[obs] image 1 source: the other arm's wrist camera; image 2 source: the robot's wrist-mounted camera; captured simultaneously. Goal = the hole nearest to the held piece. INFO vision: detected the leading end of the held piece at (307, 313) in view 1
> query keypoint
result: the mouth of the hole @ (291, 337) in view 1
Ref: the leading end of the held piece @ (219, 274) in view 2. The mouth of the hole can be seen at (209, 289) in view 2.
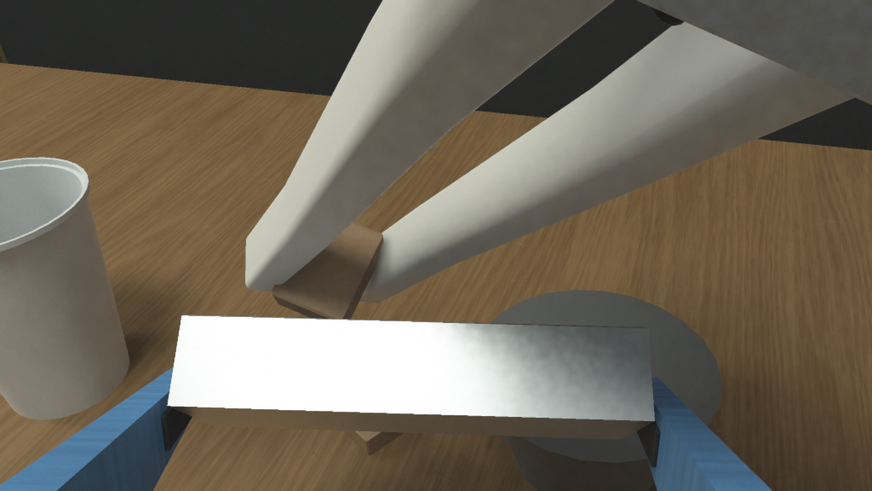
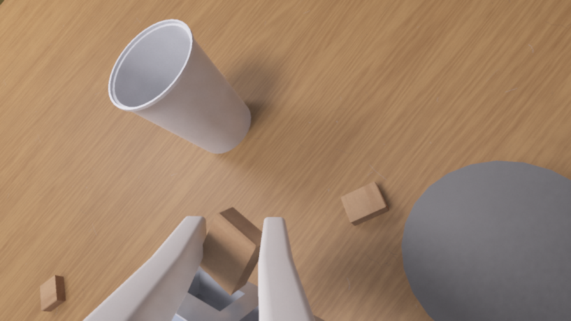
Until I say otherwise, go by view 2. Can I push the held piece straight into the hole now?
No. Swing the held piece's back end 16 degrees to the left and 13 degrees away from the viewer, pivoting on its leading end. Turn it 2 degrees clockwise, as seen from its back end. Move the held piece 2.9 mm to the left. Then guide it straight in.
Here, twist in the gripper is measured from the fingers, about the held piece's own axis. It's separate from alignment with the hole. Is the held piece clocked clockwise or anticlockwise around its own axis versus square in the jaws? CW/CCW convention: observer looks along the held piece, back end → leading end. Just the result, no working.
Clockwise
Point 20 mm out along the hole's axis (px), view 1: (301, 241)
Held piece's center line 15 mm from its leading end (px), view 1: (340, 248)
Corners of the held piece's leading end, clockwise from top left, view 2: (196, 263), (210, 255), (242, 285), (229, 294)
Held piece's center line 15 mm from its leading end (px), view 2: (237, 238)
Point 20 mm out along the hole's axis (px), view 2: (212, 230)
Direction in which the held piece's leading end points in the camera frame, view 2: [-0.41, 0.81, 0.43]
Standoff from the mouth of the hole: 5.4 mm
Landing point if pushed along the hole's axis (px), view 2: (218, 289)
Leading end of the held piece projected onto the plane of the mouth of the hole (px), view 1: (305, 339)
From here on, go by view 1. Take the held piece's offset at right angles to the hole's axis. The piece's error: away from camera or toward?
Away from the camera.
